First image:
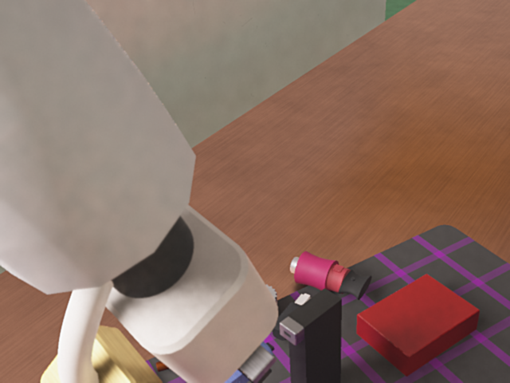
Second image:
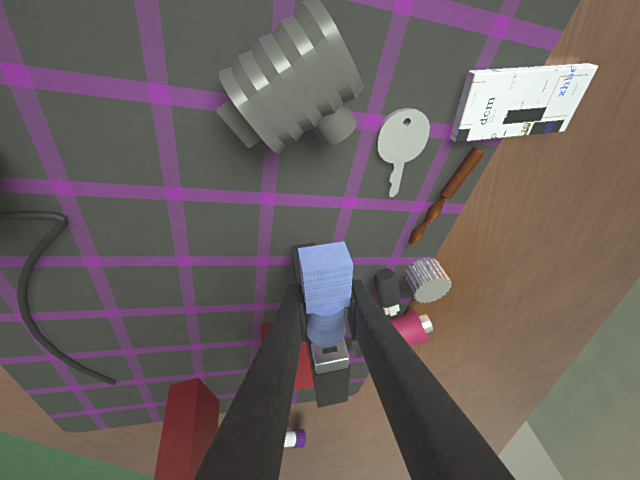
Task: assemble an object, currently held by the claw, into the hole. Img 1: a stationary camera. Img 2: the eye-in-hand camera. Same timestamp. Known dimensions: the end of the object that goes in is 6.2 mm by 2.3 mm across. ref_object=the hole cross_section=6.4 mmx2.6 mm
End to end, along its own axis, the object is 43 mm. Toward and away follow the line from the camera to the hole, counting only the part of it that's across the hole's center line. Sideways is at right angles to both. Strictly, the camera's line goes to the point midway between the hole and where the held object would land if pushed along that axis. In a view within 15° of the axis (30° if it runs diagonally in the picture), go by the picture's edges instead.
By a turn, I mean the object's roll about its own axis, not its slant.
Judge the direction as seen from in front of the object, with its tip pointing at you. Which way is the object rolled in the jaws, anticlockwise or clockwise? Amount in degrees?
Clockwise, 8°
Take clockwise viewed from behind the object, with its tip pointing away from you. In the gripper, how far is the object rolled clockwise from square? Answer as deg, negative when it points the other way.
-8
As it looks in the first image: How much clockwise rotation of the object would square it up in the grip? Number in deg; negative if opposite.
8
